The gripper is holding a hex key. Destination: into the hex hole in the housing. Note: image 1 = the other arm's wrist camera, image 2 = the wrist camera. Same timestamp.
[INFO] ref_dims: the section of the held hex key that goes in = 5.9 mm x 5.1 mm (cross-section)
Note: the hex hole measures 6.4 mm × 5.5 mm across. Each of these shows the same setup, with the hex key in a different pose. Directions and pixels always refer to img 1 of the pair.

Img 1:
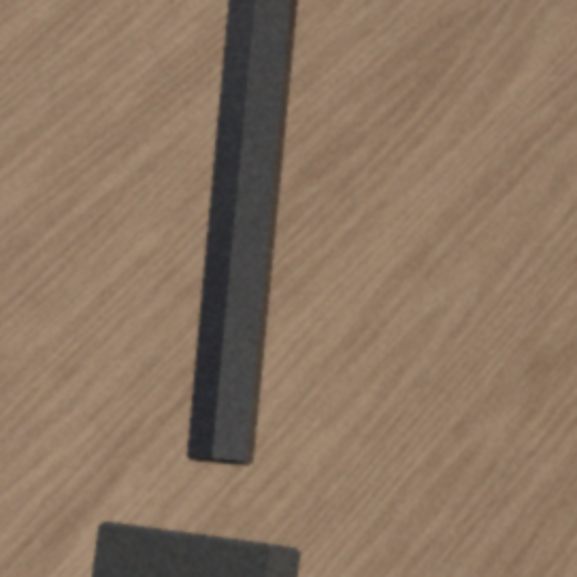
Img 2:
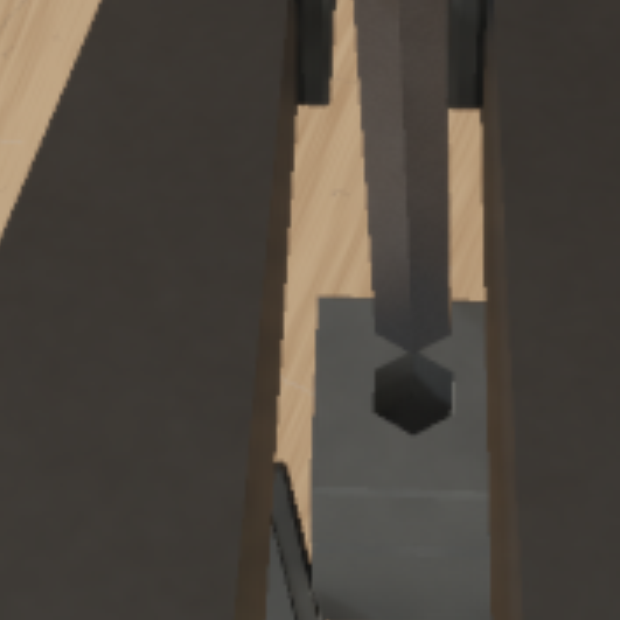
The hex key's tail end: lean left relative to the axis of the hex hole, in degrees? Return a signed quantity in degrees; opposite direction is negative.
3
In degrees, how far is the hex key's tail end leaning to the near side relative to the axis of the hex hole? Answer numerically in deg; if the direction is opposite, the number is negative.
2
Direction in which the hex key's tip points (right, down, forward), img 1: [-0.09, 0.99, 0.09]

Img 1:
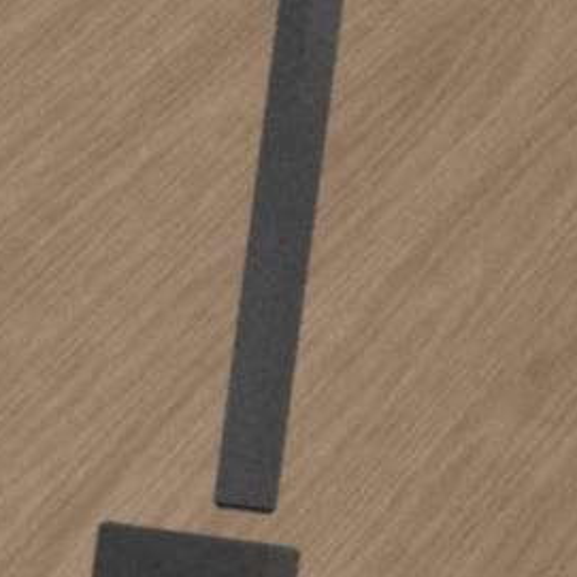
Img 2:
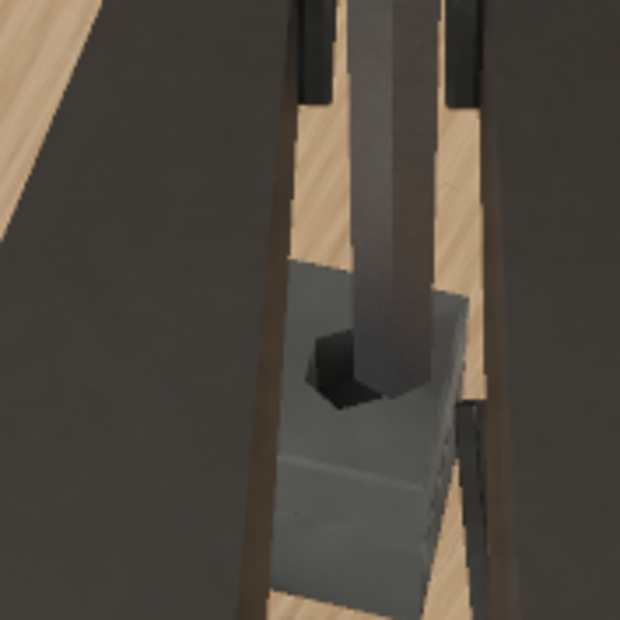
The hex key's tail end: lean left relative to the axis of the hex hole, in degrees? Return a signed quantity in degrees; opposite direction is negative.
0
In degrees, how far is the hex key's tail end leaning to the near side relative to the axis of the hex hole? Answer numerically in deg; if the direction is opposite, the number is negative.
-1
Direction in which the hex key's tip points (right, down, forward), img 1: [-0.13, 0.99, 0.04]

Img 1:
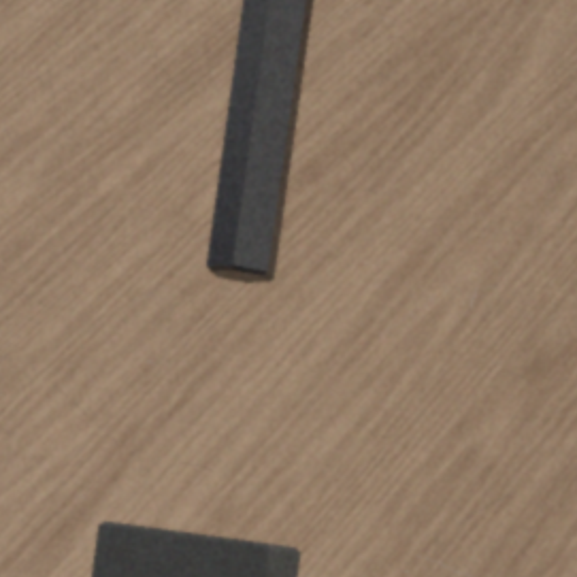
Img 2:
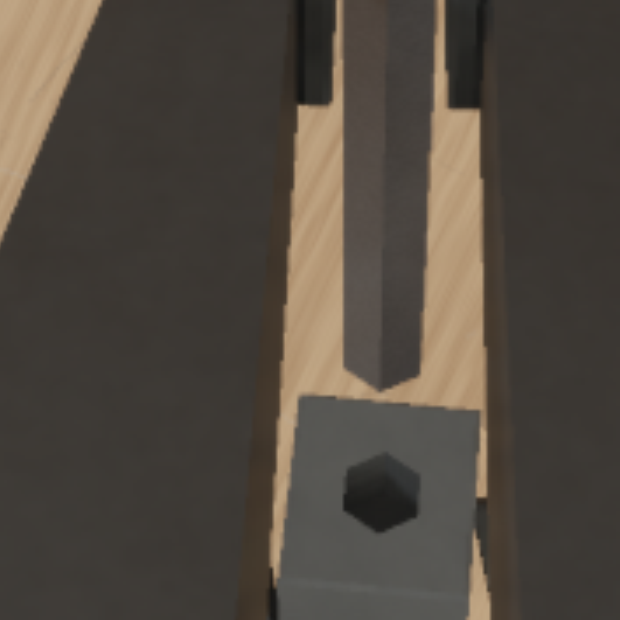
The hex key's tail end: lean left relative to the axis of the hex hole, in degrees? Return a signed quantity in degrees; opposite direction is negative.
0
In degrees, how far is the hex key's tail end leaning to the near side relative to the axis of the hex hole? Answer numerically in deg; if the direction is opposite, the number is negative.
0
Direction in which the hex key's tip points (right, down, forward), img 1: [-0.14, 0.99, 0.05]
